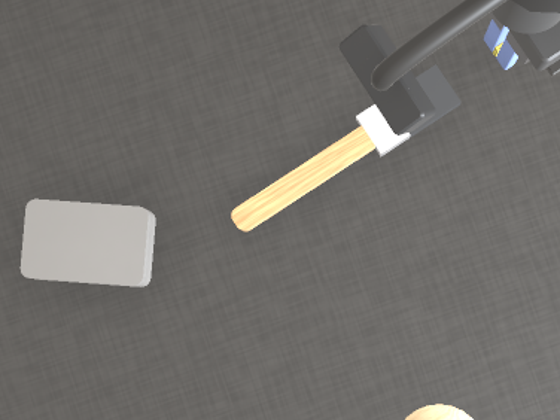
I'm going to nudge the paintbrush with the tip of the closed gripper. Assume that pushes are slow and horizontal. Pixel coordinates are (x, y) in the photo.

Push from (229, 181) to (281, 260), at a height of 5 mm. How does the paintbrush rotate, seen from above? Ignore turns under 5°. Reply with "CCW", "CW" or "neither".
CCW
